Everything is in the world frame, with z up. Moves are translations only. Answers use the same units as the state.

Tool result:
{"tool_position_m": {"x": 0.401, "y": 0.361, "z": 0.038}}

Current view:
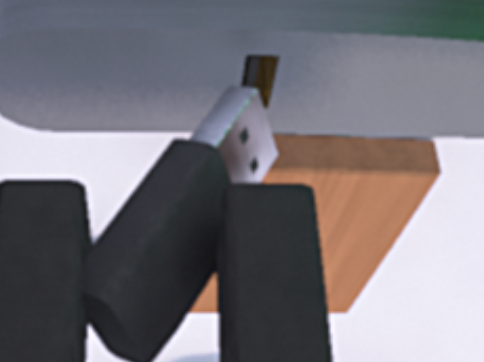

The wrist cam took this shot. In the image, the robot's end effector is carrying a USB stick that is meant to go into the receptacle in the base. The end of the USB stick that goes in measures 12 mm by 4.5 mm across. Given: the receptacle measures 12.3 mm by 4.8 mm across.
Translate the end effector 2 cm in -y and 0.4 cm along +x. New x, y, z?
{"x": 0.405, "y": 0.341, "z": 0.038}
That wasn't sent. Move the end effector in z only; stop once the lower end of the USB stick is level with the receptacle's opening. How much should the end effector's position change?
{"x": 0.000, "y": 0.000, "z": -0.008}
